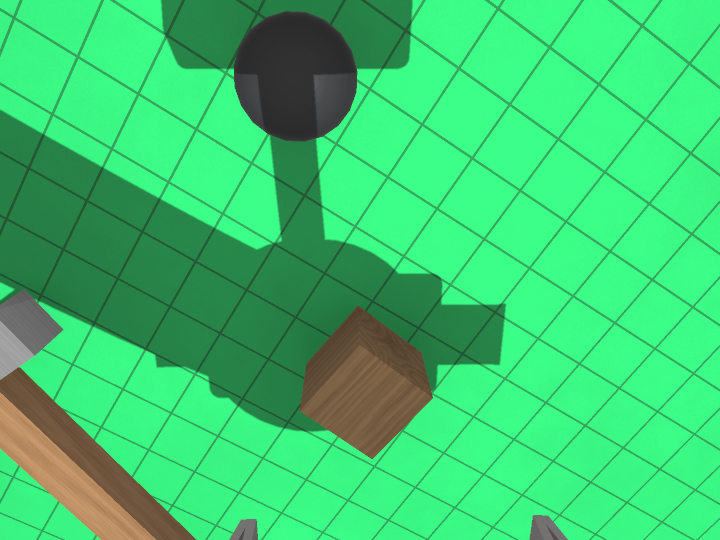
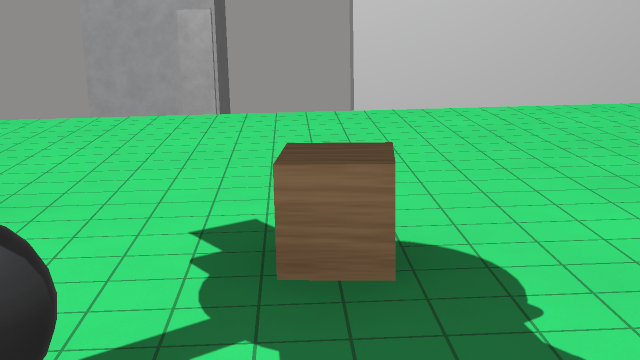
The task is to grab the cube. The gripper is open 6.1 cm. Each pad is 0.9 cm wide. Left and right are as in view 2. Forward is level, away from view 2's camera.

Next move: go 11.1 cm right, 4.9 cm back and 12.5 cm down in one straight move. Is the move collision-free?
No
